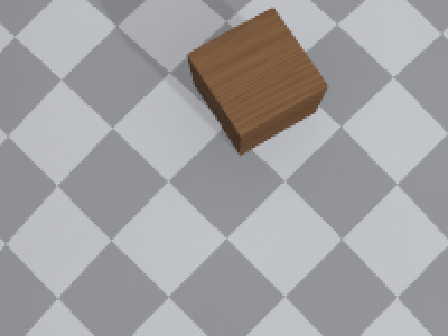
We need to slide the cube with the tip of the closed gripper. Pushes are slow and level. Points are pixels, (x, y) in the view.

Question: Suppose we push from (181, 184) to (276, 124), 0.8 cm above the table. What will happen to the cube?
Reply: It slides, and turns counterclockwise by about 55° (seen from above).
